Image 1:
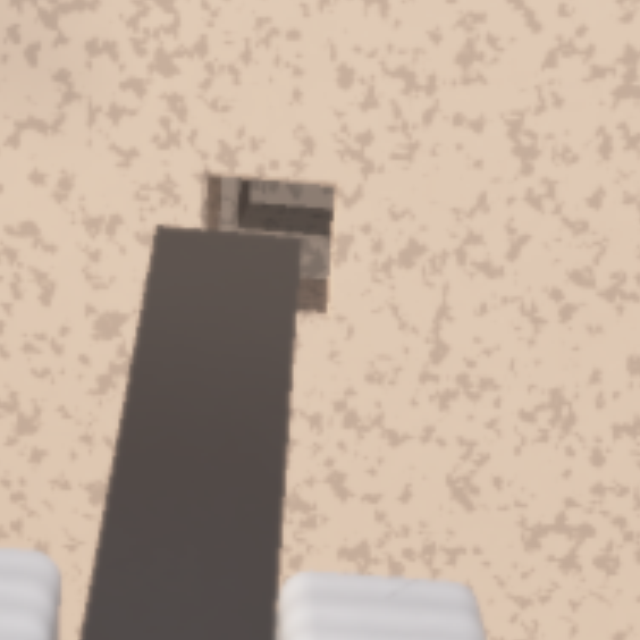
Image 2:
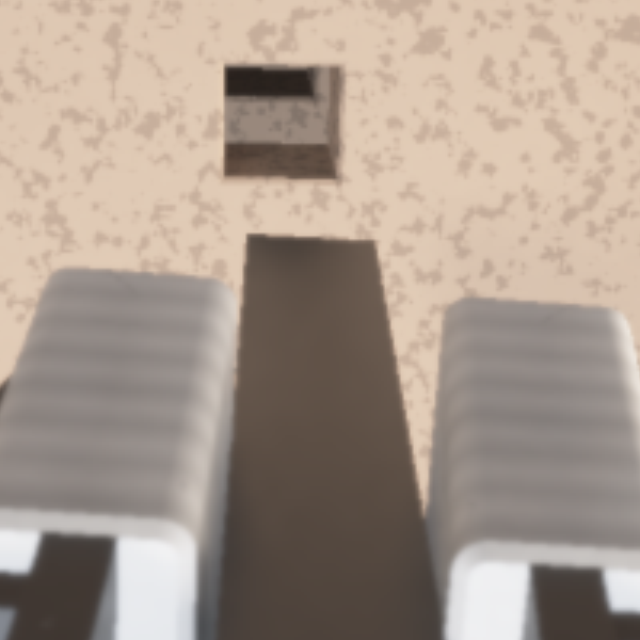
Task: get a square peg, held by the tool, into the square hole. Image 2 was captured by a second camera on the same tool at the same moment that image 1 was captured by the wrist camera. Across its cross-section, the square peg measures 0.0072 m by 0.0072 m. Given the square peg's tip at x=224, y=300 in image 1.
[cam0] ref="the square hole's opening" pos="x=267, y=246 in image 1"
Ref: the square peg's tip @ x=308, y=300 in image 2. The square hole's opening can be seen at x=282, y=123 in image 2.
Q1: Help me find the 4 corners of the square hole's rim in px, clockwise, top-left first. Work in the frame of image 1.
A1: x=207, y=176, x=334, y=187, x=326, y=314, x=202, y=303
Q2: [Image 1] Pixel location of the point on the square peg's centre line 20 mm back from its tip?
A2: x=202, y=488
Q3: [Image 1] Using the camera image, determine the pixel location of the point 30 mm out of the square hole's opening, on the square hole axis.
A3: x=204, y=400
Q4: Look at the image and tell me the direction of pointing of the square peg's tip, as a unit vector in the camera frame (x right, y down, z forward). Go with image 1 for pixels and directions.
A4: [0.01, -0.63, 0.78]
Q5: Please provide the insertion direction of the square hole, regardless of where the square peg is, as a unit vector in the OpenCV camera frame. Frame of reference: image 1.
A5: [0.07, -0.50, 0.86]
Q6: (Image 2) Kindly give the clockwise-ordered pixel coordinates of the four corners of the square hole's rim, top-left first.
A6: x=224, y=64, x=341, y=67, x=338, y=180, x=223, y=178
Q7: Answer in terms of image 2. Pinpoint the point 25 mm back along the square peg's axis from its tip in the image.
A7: x=313, y=422
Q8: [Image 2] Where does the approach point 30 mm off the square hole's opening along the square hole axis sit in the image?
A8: x=321, y=292
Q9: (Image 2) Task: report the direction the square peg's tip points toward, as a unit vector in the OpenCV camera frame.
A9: [-0.09, -0.38, 0.92]
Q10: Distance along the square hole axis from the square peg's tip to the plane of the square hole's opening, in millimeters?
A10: 23.3 mm
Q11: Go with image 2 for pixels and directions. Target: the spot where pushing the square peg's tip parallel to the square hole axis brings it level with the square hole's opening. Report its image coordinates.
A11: x=279, y=169
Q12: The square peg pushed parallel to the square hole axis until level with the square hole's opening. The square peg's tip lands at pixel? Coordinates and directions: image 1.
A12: x=271, y=193
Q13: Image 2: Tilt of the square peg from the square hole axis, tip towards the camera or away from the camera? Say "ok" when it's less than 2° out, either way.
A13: Away
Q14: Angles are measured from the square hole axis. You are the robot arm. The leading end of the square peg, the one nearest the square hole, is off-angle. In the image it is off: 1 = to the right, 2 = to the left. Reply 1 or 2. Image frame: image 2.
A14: 1
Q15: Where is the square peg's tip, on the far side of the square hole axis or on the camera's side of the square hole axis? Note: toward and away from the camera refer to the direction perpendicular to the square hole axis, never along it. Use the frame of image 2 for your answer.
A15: Far side
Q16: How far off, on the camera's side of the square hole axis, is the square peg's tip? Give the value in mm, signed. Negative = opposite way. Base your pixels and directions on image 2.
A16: -2.9
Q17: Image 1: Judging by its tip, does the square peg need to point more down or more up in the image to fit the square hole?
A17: down
